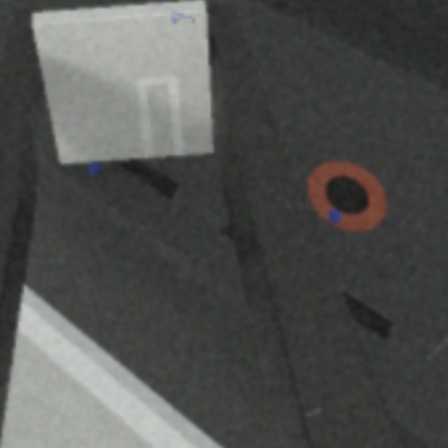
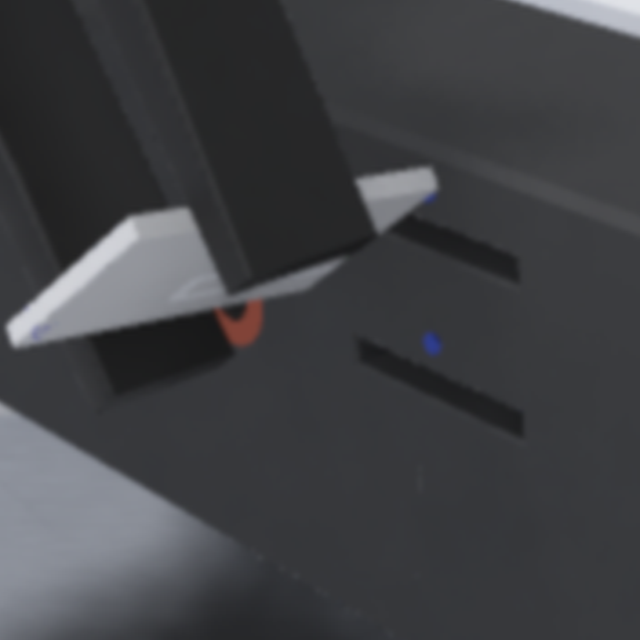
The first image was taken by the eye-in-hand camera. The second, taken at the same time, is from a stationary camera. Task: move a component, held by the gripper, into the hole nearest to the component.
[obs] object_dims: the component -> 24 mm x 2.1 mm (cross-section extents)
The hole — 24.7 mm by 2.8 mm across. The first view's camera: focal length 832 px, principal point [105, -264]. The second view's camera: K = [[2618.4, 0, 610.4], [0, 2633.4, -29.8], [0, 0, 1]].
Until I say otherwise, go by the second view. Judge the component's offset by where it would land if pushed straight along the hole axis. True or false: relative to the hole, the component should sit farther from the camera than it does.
False

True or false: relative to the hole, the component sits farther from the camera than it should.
True

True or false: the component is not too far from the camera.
False

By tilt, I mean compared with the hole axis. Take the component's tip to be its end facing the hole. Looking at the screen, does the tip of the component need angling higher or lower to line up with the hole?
Higher

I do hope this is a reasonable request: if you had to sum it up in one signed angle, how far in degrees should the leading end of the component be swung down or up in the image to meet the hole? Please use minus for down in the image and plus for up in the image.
+6°

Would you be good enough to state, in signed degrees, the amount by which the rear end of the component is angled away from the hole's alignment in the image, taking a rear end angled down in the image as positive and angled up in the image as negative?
-6°

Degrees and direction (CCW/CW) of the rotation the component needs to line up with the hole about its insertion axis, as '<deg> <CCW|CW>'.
38 CW

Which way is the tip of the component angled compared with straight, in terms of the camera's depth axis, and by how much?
Away from the camera, 3°

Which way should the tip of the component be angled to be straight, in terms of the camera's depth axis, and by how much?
Toward the camera, 3°

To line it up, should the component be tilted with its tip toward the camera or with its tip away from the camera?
Tilt it 3° with its tip toward the camera.

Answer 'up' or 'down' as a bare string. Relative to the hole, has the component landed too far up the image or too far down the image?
up

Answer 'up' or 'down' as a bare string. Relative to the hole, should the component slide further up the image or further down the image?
down
